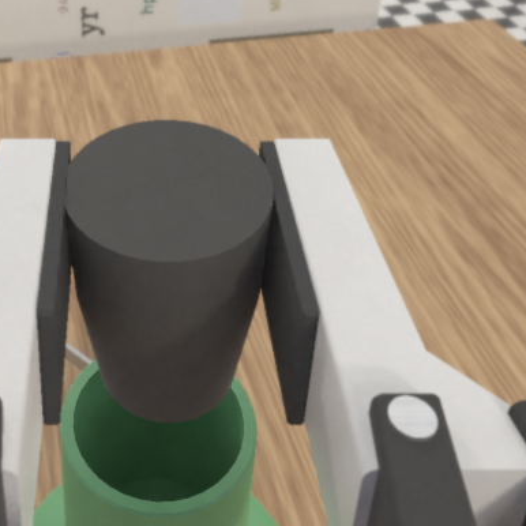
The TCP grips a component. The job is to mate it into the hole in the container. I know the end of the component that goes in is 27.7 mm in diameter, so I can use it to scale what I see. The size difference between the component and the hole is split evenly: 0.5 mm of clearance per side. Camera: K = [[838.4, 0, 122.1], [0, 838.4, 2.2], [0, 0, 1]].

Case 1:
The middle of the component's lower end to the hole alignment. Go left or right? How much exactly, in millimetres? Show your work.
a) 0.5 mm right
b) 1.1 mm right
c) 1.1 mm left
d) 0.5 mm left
Lower end at x=167, y=360, hole at x=158, y=418
Gap along the axis ≈ 13.7 mm
Pushed straight in, it lands at x=165, y=418
Its miss has a component of 6.8 px right
Scale that way ≈ 5.96 px/mm
Offset = 6.8 / 5.96 = 1.1 mm
=> c
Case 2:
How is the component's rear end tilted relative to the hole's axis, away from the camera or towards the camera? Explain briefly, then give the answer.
If it were straight, the component would be seen about 40° from end-on
It's seen about 38° from end-on
Its rear end leans 40 - 38 = 2° towards the camera, so its lower end points away from the camera
=> towards
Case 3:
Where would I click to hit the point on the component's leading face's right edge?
x=234, y=363
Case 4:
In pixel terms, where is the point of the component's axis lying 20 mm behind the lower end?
x=167, y=270
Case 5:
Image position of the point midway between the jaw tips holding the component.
x=163, y=190
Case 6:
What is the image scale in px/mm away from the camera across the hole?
5.3
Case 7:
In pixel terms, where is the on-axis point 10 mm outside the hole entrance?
x=159, y=377
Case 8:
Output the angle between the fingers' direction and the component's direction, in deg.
88
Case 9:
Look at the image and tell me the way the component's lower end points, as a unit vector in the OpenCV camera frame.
[0.03, 0.88, 0.48]
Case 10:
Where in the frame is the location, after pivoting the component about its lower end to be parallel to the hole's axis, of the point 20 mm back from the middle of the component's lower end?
x=170, y=267
